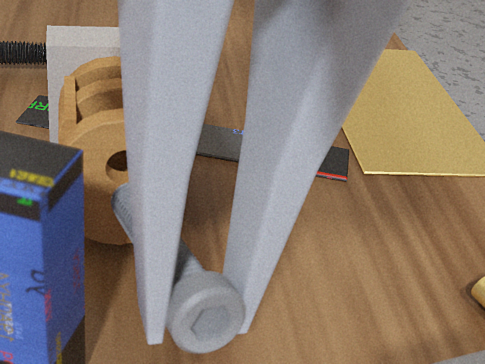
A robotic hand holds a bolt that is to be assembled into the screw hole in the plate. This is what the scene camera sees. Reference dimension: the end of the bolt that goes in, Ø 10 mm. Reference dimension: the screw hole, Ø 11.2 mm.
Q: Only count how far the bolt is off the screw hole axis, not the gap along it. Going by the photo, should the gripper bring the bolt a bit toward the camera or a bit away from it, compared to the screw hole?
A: A bit away from the camera, 1.1 mm.
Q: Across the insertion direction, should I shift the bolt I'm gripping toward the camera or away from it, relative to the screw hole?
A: I should shift it away from the camera.
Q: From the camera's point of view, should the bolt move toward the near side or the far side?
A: Toward the far side.
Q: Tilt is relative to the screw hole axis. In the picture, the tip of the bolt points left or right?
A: left
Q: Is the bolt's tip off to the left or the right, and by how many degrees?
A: The left, 13.5°
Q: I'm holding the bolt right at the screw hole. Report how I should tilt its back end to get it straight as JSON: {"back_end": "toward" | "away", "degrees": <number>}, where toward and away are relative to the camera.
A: {"back_end": "away", "degrees": 5.6}
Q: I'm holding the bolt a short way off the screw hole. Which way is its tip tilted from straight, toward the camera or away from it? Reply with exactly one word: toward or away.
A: away
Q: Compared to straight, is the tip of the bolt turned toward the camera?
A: No
